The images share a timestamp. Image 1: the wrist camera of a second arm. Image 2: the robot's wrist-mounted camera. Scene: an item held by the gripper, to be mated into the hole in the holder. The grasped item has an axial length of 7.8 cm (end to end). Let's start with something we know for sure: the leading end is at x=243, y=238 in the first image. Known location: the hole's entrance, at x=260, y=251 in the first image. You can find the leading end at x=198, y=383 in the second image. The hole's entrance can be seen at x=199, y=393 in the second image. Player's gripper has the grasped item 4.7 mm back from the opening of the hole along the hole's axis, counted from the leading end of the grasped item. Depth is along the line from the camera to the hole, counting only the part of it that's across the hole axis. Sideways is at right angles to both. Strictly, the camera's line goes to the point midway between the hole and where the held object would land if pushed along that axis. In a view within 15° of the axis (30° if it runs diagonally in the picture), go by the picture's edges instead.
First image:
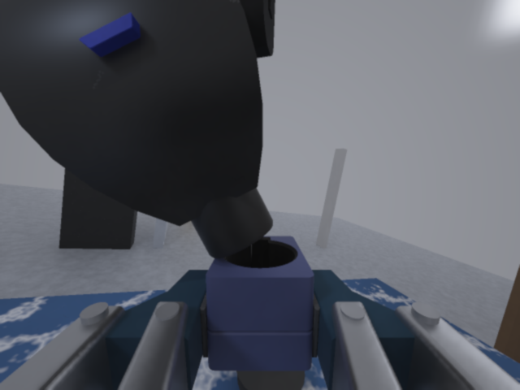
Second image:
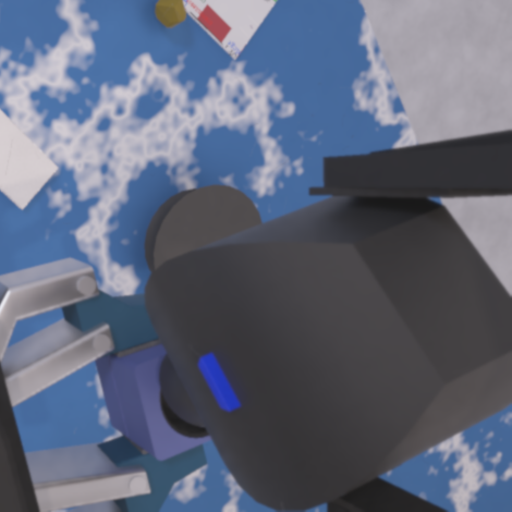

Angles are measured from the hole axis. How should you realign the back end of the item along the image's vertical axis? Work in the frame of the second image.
Tilt it down
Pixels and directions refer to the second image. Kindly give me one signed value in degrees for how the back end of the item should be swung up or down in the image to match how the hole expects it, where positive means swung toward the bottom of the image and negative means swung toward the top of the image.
+19°
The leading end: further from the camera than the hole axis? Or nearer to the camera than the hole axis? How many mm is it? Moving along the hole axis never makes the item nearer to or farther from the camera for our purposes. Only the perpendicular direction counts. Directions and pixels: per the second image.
nearer, 5.2 mm
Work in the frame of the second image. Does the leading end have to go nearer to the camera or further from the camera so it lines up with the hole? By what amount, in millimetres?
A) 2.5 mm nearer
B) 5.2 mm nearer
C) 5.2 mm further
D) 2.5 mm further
C
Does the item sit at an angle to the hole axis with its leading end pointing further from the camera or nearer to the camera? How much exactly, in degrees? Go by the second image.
further, 19 degrees
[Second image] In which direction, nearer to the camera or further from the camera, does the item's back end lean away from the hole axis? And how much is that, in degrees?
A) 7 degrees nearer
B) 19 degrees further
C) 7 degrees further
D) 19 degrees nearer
D
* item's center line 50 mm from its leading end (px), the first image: x=158, y=76
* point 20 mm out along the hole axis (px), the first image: x=260, y=185
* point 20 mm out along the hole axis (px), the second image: x=254, y=420
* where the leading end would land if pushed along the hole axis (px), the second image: x=186, y=378
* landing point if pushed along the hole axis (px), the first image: x=243, y=254
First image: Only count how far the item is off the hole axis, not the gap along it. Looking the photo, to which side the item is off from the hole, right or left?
Left
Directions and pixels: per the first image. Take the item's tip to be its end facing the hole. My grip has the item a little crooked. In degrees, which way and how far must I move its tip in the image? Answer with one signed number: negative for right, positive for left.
27°
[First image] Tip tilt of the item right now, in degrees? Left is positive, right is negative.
-27°
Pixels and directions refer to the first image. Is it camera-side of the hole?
Yes.
